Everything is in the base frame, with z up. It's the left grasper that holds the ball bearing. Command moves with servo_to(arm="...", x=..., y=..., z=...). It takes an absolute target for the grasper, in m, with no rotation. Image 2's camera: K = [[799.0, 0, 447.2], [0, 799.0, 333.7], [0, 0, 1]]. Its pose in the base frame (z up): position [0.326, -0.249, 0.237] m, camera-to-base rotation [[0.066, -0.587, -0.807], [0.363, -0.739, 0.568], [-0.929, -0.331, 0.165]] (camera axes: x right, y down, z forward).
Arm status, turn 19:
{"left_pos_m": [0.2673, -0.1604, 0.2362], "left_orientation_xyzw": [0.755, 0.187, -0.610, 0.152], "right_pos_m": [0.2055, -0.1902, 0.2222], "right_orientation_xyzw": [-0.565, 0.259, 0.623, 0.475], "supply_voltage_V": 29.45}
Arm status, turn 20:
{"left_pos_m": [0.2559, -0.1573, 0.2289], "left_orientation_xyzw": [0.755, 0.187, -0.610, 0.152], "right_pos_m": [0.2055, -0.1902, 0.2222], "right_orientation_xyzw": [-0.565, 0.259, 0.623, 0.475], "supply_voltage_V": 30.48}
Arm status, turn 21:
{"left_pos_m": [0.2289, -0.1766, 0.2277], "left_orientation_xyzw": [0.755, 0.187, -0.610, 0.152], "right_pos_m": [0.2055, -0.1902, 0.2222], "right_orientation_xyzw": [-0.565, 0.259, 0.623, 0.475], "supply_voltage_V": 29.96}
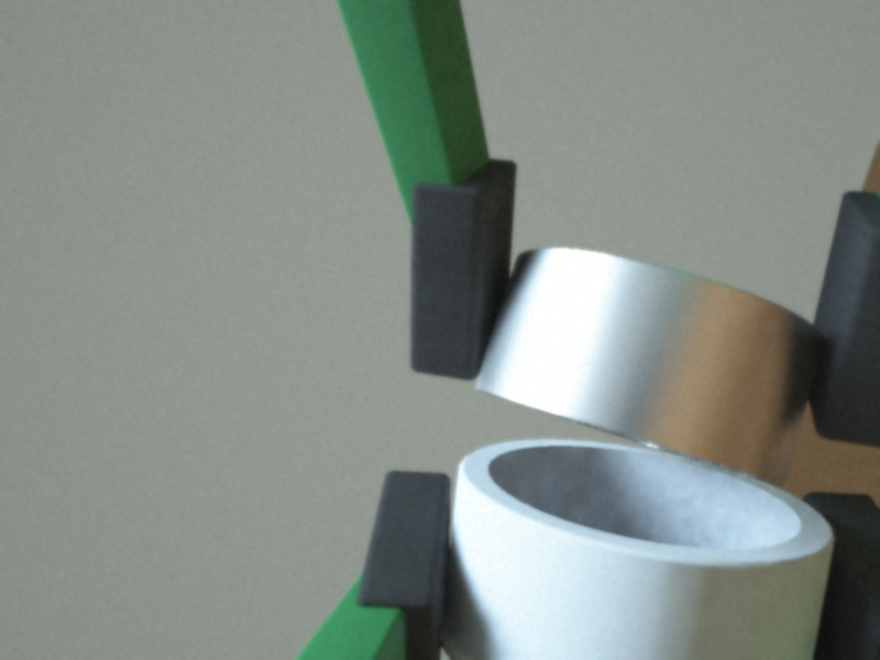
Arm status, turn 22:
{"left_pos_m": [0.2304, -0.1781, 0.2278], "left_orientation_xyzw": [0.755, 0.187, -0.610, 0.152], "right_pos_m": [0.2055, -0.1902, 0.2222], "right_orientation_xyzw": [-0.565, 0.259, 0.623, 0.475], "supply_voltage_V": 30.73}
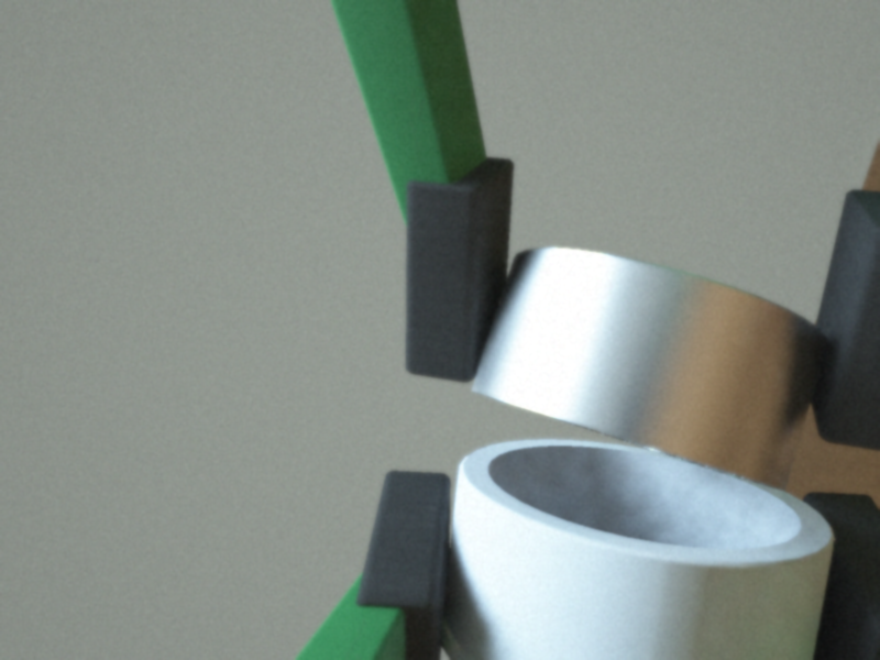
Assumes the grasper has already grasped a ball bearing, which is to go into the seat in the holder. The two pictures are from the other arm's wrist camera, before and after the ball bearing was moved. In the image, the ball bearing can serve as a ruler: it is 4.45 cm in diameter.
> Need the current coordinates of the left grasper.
[0.2304, -0.1781, 0.2278]
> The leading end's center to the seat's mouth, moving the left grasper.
servo_to(arm="left", x=0.2221, y=-0.1799, z=0.2226)
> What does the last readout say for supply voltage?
30.73 V
